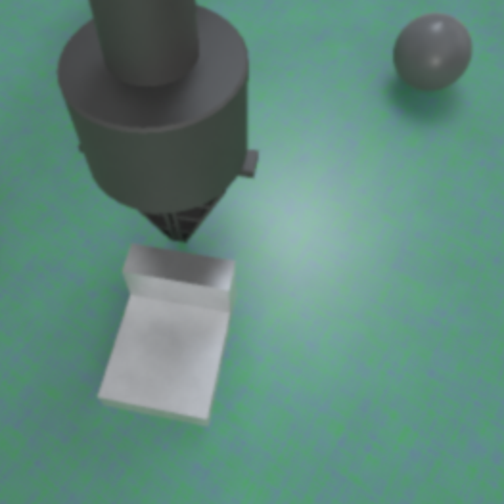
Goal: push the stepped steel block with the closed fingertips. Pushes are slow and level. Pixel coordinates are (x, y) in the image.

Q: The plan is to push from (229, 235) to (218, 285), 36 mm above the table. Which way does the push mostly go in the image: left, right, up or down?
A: down

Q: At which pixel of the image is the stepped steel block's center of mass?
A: (174, 323)

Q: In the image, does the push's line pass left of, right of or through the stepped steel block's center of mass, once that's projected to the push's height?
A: Right of it

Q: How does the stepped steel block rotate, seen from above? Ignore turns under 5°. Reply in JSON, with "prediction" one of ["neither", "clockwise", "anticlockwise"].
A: {"prediction": "clockwise"}
